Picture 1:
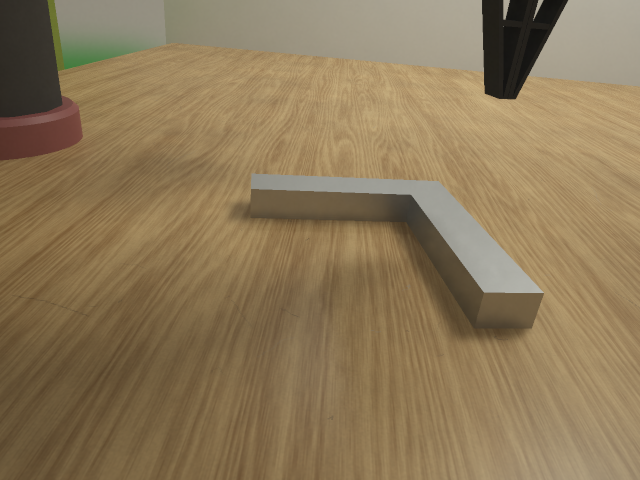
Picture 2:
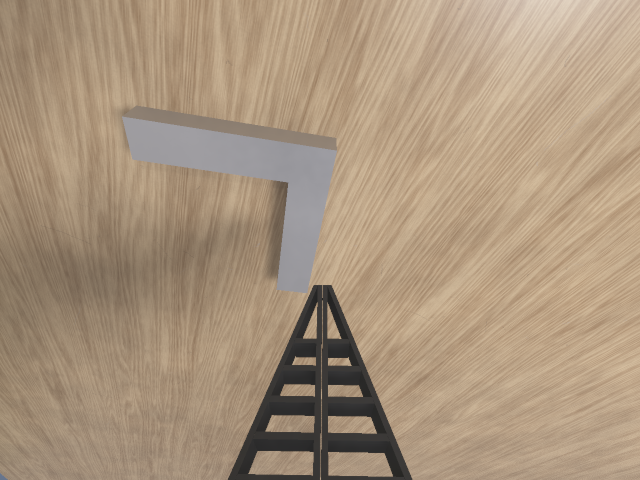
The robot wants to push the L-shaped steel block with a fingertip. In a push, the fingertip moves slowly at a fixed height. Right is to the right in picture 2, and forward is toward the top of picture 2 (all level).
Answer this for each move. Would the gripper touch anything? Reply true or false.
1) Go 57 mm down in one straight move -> true
